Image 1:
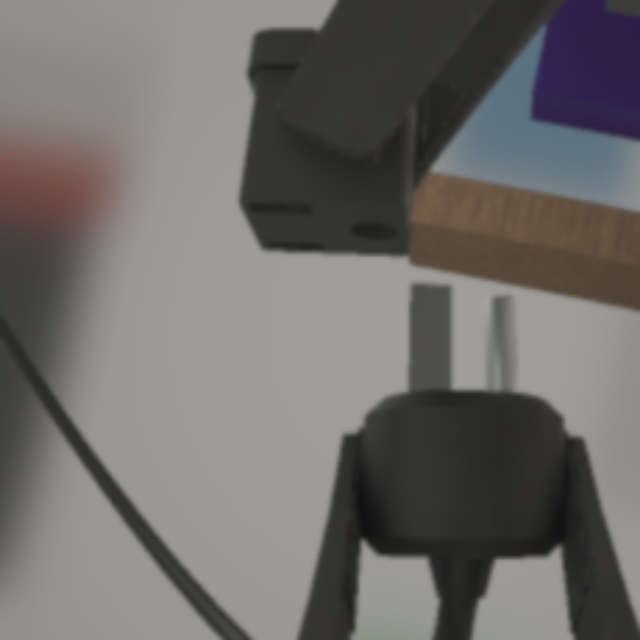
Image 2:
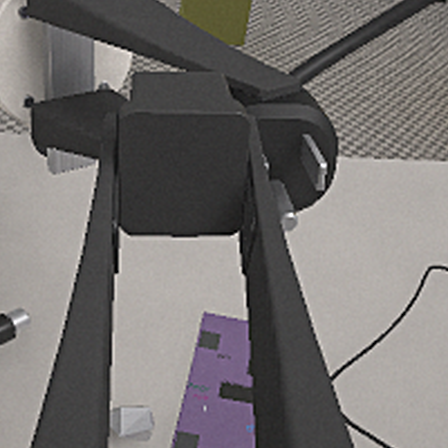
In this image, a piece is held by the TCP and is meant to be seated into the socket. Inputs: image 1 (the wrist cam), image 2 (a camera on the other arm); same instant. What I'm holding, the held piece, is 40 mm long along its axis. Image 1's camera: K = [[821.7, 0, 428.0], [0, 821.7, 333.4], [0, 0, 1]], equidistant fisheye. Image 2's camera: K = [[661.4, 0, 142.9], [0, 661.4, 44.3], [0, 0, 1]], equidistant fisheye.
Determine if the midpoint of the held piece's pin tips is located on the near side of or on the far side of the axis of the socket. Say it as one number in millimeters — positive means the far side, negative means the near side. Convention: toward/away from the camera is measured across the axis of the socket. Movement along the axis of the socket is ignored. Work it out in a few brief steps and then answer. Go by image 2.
Image 2: tip at [290, 200], socket at [177, 120]
Image 1: tip at [463, 297], socket at [328, 229]
Let g be the gap along the axis, d the offset away from image 2's camera, and s the offset to the right in image 2
s ≈ 18.2 mm
In image 2 it looks -19.7 mm out along the axis: 0.4 g - 0.9 d + 0.16 s = -19.7
In image 1 it looks 8.6 mm out along the axis: 0.93 g + 0.06 d + 0.37 s = 8.6
Solving: g = 0.4 mm, d = 25.3 mm
Final answer: 25.3
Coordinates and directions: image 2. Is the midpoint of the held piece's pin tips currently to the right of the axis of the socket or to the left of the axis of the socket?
right
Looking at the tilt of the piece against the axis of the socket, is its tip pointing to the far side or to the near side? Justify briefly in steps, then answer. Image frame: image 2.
Tip at [290, 200]
30 mm back along its center line: [267, 144]
If it were straight, that would be at [267, 141]
The difference has a component of 2.9 px to the far side
At about 3.5 px/mm, that's 2.9 / 3.5 = 0.8 mm
Its back end leans asin(0.8 / 30) = 2° that way, so its tip points to the near side
Final answer: near side
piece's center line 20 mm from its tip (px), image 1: [462, 424]
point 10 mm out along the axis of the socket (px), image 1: [321, 304]
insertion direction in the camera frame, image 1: [0.04, -0.96, 0.26]
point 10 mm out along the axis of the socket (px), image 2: [175, 102]
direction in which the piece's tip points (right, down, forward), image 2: [-0.01, 0.26, -0.97]
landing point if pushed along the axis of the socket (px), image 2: [291, 201]
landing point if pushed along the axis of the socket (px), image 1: [463, 295]
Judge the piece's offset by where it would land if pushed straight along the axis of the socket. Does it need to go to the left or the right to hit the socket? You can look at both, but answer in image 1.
left
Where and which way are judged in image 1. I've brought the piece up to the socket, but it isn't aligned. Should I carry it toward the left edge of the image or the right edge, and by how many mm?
The left edge, 19.6 mm
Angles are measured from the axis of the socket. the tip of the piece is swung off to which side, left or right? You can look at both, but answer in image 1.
left
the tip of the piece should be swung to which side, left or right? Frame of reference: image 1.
right
